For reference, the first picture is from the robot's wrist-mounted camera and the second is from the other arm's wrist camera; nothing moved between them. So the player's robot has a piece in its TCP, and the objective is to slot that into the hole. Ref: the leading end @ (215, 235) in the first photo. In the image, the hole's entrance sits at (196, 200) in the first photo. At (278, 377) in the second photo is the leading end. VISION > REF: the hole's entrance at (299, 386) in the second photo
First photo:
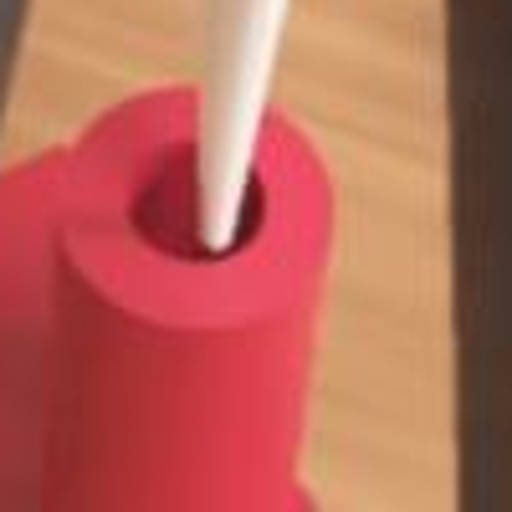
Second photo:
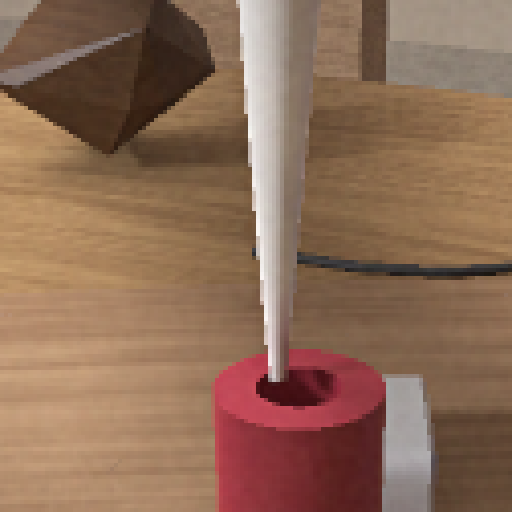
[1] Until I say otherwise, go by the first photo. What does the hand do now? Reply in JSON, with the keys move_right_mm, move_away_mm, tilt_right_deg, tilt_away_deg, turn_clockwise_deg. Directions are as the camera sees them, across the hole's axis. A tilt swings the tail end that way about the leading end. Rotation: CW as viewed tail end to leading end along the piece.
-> {"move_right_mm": -1.8, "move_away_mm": 3.0, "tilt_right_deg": 0, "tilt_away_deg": 0, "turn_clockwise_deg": 0}
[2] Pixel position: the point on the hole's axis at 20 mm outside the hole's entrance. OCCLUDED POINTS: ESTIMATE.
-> (213, 26)
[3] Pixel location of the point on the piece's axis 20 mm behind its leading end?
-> (233, 60)
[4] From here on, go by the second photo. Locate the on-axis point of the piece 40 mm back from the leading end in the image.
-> (278, 67)
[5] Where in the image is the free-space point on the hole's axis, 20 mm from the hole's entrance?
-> (300, 237)
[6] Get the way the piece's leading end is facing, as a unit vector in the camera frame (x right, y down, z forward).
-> [-0.05, 0.86, 0.51]
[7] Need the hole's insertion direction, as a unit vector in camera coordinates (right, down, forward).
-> [-0.05, 0.86, 0.51]
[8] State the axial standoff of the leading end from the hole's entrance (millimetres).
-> 0 mm
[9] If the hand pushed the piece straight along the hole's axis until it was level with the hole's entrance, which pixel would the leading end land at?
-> (278, 378)
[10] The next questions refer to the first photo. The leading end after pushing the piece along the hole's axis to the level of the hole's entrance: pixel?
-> (215, 236)
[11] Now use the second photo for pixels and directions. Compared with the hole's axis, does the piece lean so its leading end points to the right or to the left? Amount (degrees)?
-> 0 degrees
